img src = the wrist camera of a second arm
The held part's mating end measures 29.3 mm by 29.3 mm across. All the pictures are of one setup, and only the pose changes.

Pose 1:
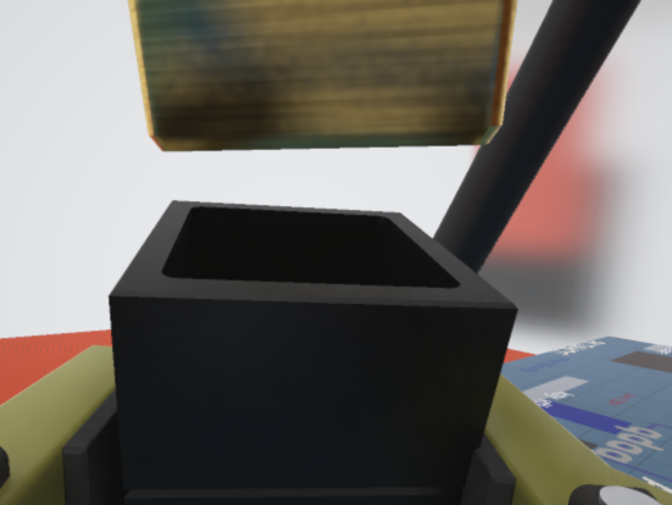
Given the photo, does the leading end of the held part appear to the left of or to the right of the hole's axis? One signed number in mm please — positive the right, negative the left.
2.2

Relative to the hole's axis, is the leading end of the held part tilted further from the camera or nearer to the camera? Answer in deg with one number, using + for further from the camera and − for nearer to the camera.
1.2

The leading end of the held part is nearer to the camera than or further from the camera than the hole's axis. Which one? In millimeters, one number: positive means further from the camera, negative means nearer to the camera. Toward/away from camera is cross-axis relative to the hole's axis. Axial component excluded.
-2.3

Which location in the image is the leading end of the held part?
(330, 132)

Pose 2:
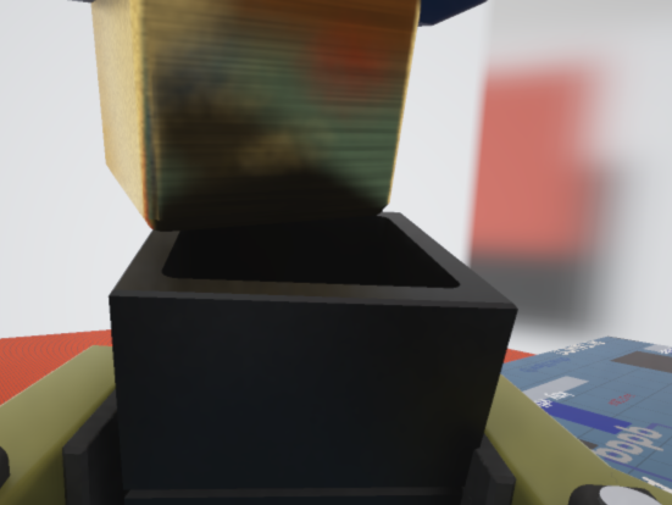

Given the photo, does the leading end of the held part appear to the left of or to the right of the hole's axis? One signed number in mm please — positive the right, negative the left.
-8.5

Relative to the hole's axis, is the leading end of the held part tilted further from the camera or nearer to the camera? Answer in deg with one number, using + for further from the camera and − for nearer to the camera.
2.6

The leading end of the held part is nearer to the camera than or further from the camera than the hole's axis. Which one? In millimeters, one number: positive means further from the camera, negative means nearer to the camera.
7.2

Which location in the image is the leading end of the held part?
(237, 191)

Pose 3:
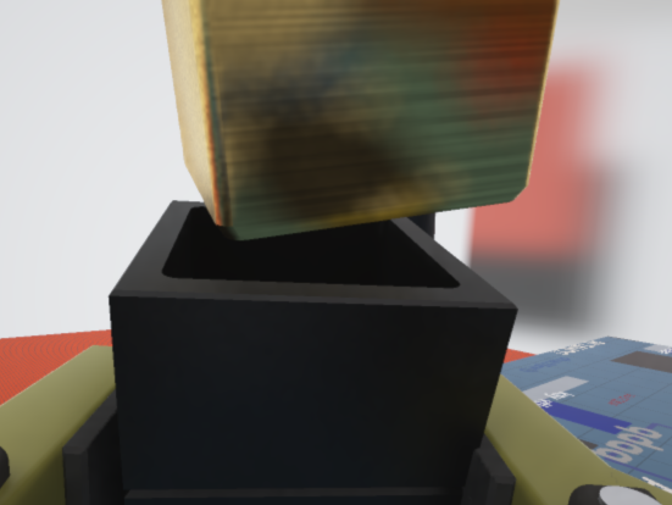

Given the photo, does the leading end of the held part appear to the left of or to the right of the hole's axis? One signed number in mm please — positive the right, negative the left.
2.7

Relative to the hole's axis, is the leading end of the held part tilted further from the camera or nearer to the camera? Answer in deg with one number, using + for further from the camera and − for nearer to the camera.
4.2

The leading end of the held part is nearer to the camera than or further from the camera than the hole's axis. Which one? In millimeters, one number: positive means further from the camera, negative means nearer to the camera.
-2.7

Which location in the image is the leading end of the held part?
(329, 184)

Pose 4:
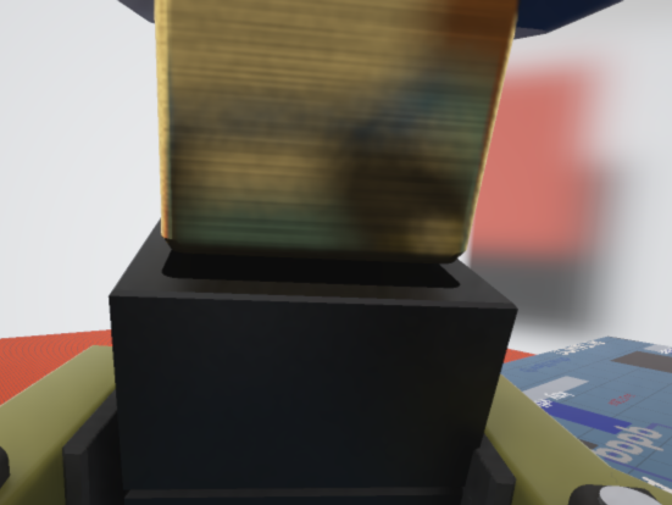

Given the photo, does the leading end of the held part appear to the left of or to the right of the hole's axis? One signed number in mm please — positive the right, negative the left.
0.0

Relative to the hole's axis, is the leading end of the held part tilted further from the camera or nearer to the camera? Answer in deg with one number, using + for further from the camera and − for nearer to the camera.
0.0

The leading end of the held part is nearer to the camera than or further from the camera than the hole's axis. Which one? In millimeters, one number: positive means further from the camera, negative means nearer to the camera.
0.0

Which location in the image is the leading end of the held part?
(302, 221)

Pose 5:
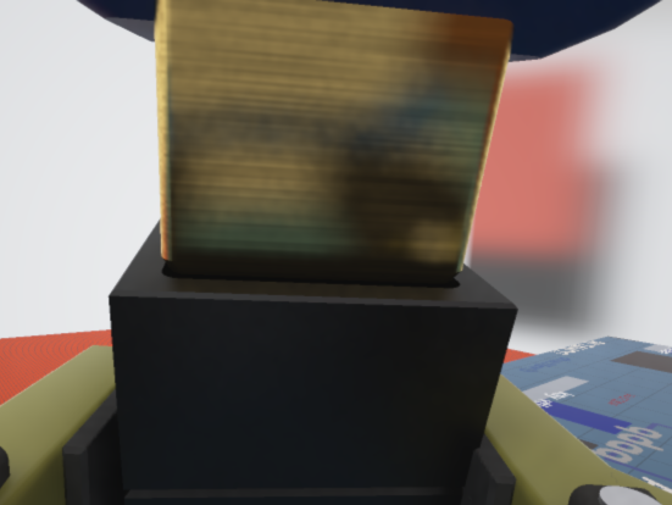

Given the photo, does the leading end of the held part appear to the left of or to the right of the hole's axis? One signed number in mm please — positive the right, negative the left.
0.0

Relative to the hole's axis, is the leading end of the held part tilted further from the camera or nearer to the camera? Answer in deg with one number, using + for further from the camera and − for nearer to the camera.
0.0

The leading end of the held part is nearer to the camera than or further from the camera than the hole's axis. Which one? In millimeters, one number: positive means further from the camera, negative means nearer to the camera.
-0.1

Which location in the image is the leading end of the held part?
(301, 237)

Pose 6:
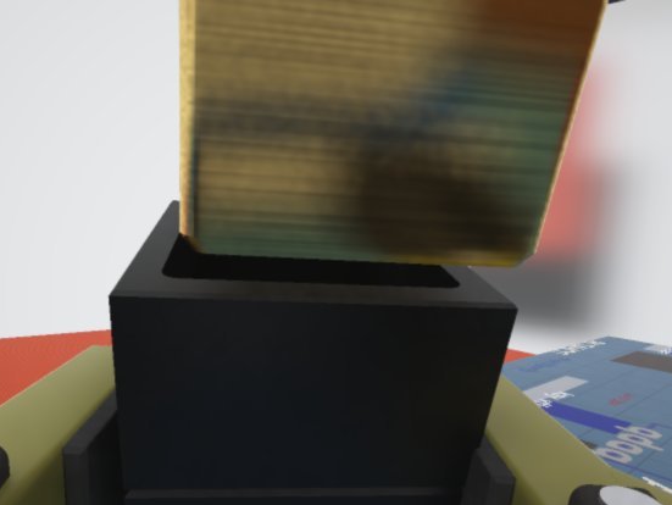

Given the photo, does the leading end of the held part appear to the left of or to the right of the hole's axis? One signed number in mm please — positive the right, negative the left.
3.4

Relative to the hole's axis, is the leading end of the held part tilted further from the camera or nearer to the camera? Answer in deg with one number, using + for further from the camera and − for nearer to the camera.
-0.2

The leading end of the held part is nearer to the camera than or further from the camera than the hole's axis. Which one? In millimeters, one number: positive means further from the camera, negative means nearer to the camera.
-6.5

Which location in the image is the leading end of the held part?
(333, 218)

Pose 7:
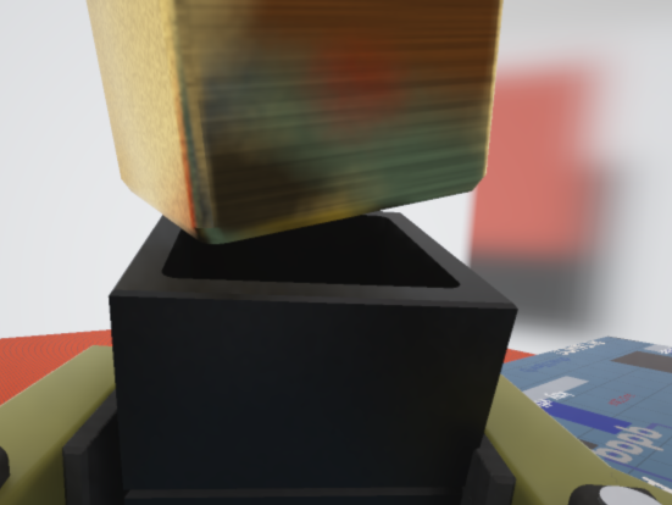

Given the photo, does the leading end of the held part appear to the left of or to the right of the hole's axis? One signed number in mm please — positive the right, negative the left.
-2.2

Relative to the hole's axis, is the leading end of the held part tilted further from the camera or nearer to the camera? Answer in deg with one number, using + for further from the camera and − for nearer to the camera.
1.1

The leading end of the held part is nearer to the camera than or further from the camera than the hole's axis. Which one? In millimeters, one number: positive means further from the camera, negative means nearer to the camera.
-5.0

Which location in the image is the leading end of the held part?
(286, 189)

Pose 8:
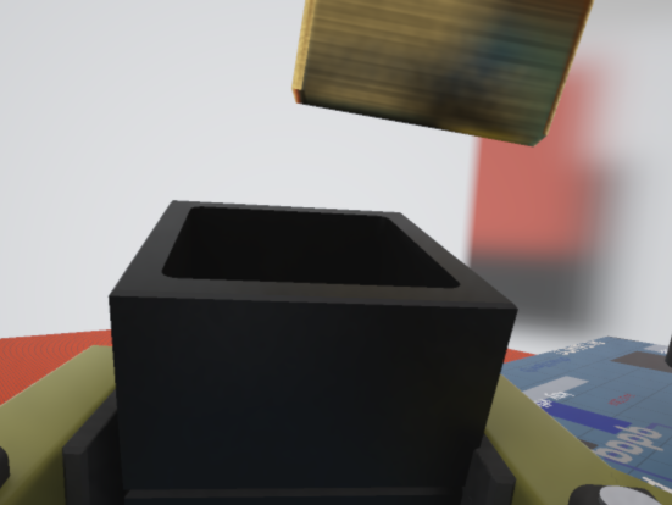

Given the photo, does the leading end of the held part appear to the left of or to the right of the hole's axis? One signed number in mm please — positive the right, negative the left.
10.6

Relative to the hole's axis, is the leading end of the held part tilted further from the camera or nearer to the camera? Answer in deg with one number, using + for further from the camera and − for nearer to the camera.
-1.5

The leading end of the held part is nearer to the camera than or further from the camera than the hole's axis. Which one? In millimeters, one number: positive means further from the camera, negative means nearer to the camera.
15.2

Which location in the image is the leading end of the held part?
(397, 121)
